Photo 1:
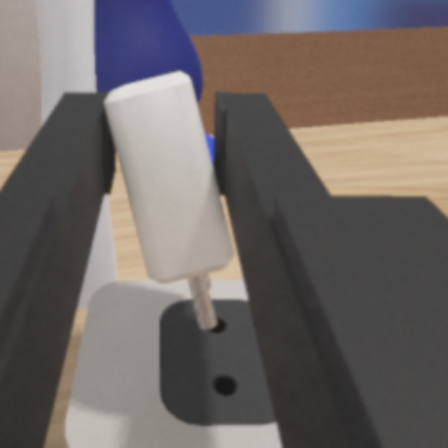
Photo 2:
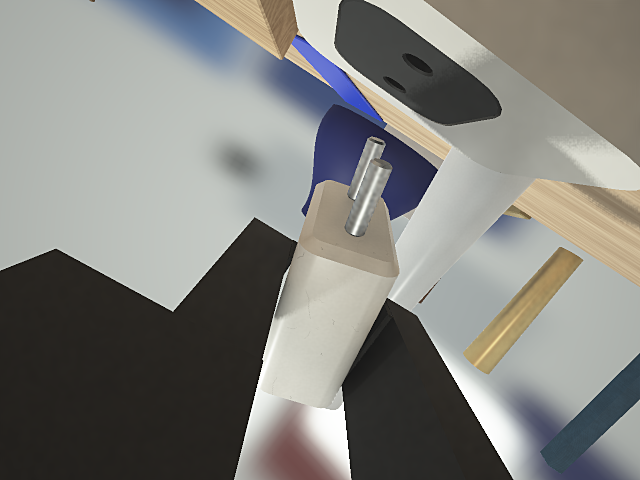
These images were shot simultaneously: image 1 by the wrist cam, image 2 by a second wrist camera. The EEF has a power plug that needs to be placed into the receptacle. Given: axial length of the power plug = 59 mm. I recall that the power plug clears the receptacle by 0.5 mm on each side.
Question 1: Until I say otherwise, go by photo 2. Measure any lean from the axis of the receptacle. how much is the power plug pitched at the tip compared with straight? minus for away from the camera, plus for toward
+16.2°

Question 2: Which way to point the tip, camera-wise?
Away from the camera.

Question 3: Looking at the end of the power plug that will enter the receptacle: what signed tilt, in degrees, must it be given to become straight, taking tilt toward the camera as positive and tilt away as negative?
-16.2°

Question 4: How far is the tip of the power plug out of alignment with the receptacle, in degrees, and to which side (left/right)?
12.6 degrees, left

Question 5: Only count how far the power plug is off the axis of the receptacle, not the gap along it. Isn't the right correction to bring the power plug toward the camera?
Yes

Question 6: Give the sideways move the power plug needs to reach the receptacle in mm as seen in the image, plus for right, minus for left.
-3.8 mm

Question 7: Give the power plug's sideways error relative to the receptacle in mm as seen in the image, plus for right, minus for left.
+3.8 mm

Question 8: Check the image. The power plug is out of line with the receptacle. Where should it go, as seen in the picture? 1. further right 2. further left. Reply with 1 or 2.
2
